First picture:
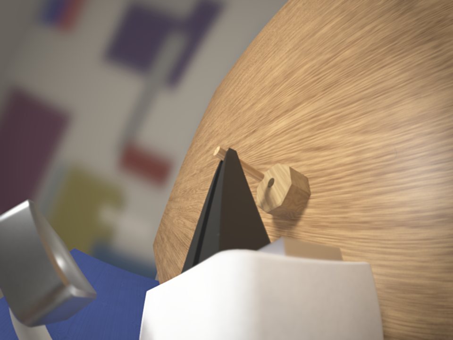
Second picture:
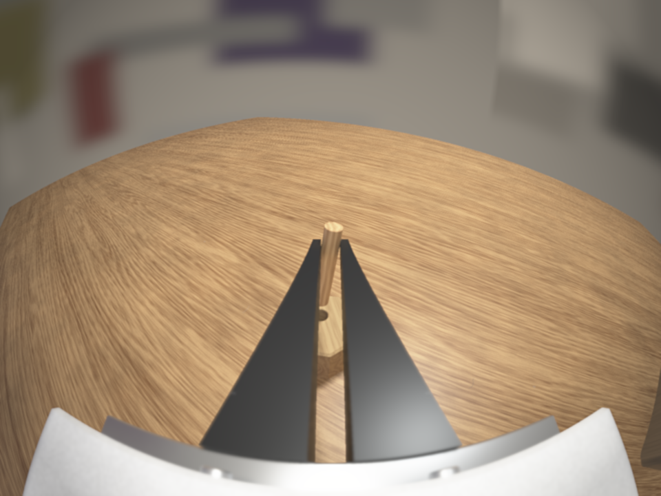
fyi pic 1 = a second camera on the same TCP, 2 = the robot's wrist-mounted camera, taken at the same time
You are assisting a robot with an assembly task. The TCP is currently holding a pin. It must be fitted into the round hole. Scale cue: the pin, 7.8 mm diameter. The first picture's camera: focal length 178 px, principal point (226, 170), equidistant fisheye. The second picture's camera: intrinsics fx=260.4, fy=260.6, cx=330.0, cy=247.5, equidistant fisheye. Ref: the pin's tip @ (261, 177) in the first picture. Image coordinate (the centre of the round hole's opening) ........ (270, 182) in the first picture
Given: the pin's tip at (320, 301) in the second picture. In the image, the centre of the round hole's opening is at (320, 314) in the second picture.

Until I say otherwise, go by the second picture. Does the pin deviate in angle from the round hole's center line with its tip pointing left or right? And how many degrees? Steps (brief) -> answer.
Tip at (320, 301)
30 mm back along its center line: (329, 253)
If it were straight, that would be at (322, 253)
The difference has a component of 6.9 px right
At about 2.29 px/mm, that's 6.9 / 2.29 = 3.0 mm
Its back end leans asin(3.0 / 30) = 6° that way, so its tip points left
Answer: left, 6 degrees
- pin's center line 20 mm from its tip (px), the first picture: (242, 166)
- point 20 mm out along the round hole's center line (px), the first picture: (251, 173)
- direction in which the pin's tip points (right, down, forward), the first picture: [0.80, 0.45, 0.39]
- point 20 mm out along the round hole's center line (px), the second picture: (321, 288)
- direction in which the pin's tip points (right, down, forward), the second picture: [-0.14, 0.82, 0.56]
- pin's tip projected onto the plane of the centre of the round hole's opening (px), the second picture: (320, 314)
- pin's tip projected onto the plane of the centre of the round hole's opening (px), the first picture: (270, 182)

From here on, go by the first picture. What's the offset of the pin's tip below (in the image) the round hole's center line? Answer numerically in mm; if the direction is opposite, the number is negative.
-0.2
